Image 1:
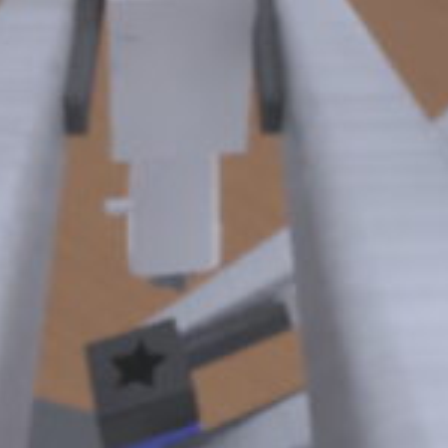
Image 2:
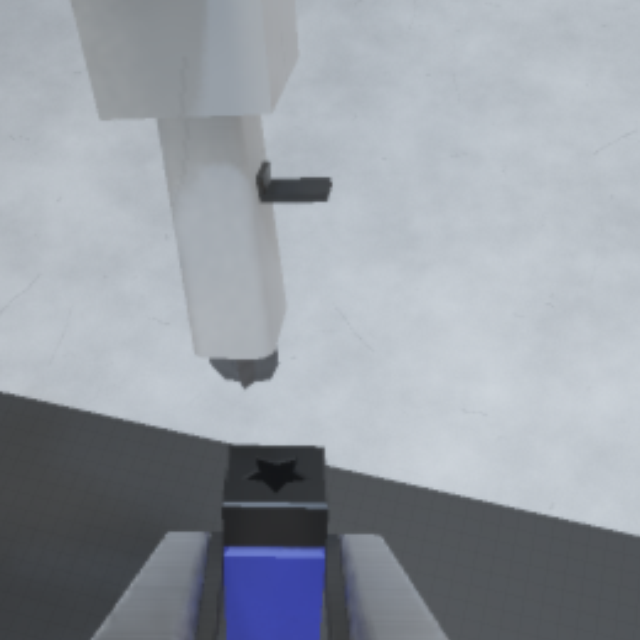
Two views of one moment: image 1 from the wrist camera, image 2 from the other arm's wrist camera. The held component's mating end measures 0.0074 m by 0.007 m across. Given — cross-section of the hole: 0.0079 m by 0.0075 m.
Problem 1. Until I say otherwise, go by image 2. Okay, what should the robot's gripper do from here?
Swing the held component's rear end 7° to the right and 6° further from the camera, pivoting on its tip. Twist it 9° anticlockwise, as seen from its rear end. Move the held component 3.2 mm to the right and 6.5 mm further from the camera. Then push it straight in.
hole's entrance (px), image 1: [137, 365]
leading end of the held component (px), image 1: [172, 277]
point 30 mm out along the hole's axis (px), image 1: [104, 200]
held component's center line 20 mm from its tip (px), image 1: [174, 165]
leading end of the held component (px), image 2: [248, 375]
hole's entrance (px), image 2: [276, 472]
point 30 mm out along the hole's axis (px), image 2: [280, 235]
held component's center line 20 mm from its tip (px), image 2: [220, 186]
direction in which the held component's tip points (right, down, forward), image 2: [0.07, 0.71, 0.70]
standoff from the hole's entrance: 17.2 mm
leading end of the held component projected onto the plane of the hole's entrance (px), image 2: [249, 503]
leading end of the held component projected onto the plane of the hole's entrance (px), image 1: [188, 368]
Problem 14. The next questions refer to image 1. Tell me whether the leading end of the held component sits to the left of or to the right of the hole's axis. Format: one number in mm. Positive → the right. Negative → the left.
6.8
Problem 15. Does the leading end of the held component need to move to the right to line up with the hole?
no
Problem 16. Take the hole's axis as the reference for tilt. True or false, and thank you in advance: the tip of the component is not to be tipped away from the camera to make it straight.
True
